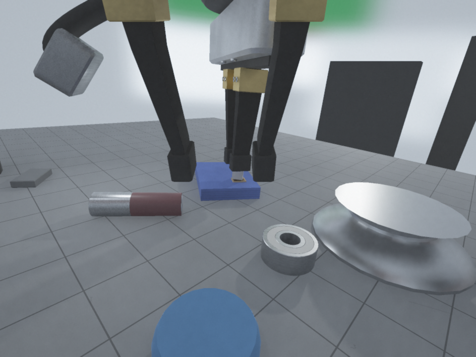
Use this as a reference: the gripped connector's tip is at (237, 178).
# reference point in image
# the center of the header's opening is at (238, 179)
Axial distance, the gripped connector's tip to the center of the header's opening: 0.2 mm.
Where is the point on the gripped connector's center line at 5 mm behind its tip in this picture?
(237, 173)
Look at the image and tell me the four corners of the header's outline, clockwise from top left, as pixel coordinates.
(232, 177), (243, 177), (245, 180), (234, 180)
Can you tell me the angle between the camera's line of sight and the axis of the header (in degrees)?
69 deg
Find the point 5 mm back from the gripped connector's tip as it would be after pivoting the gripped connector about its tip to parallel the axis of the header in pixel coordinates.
(237, 173)
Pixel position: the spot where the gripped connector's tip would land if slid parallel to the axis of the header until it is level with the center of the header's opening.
(237, 178)
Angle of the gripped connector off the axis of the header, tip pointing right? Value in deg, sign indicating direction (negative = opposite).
0
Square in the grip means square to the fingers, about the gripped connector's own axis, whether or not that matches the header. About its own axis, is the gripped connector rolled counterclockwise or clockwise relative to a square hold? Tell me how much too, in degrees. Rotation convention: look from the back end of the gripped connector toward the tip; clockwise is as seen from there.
Unclear from this view: somewhere between 60 deg clockwise and 16 deg clockwise. I'd look again from closer, or from another side.
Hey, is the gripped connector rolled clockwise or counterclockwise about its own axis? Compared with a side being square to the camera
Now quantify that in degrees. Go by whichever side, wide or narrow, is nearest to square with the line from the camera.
Unclear from this view: somewhere between 27 deg clockwise and 17 deg counterclockwise. A closer look or another angle would help.
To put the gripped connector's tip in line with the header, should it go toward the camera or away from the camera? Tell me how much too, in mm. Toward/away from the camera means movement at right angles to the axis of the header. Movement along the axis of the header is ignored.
Can't tell exactly from this view: probably between 5.0 mm toward and 7.0 mm away. I'd look again from closer, or from another side.
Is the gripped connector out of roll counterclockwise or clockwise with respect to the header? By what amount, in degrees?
Hard to tell from this view: somewhere between 26 deg clockwise and 19 deg counterclockwise. A closer look or another angle would help.
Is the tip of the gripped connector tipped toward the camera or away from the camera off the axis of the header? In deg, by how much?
0 deg
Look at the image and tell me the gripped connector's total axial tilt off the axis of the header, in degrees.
0 deg
